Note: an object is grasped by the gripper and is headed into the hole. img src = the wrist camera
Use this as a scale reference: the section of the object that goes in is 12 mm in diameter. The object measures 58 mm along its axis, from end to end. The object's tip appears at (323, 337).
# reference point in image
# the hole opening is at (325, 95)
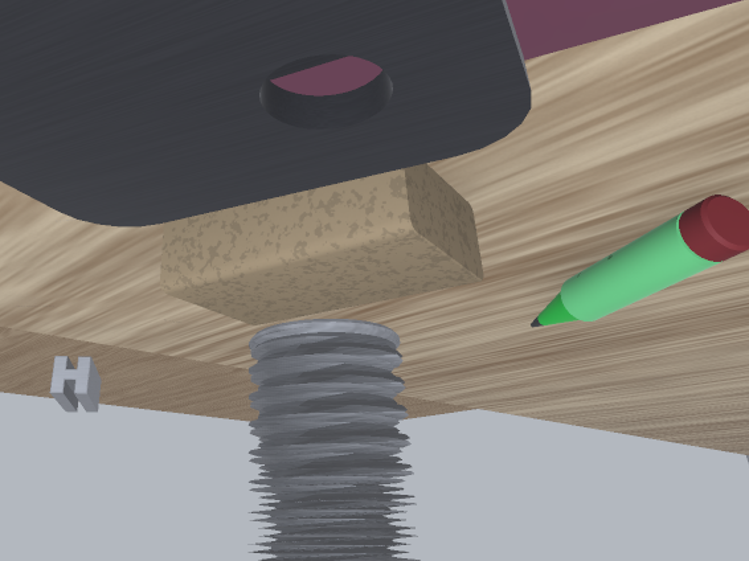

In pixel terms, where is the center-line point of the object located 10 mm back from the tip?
(330, 479)

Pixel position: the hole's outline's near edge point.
(324, 54)

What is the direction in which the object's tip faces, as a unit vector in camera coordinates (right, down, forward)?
[0.00, -0.88, 0.47]

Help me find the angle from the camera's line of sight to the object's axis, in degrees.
76°

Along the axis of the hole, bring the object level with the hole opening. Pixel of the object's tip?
(312, 83)

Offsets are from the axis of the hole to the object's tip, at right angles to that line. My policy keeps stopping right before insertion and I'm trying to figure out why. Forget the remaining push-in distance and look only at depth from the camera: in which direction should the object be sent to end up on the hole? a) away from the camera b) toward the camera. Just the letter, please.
a

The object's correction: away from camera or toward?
Away from the camera.

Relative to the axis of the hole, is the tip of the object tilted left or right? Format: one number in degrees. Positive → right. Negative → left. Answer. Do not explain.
0

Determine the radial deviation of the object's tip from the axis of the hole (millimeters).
2.4 mm
